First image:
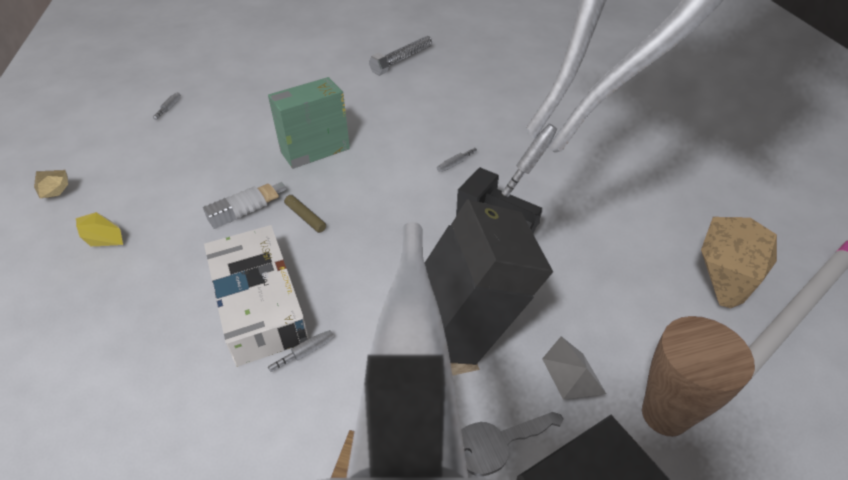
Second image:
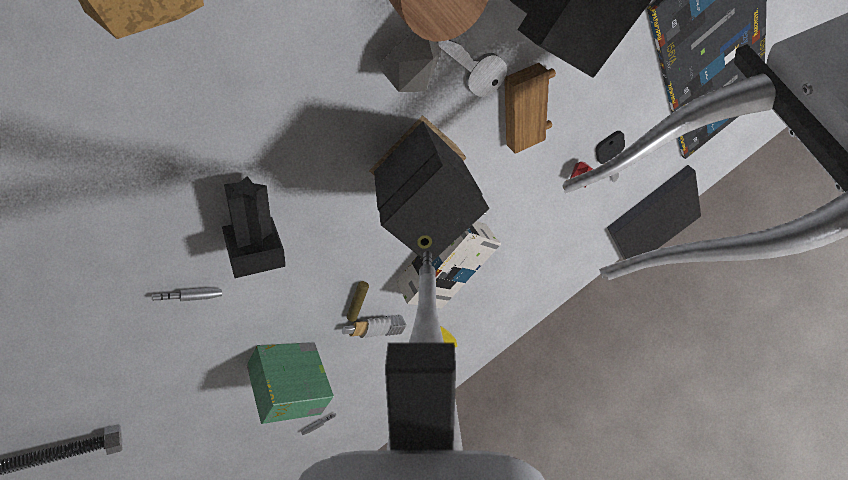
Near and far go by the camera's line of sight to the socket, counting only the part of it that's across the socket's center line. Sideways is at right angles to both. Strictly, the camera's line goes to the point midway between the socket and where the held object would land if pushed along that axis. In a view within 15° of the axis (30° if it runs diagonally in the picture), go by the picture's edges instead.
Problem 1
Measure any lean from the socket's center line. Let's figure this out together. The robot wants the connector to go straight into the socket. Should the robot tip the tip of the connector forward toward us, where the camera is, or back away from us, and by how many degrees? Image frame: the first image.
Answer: Back away from us, 7 degrees.

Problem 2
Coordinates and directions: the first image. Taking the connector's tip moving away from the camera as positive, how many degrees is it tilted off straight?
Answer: -7°

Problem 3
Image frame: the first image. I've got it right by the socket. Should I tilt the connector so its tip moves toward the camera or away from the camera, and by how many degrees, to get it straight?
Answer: Tip away from the camera, 7°
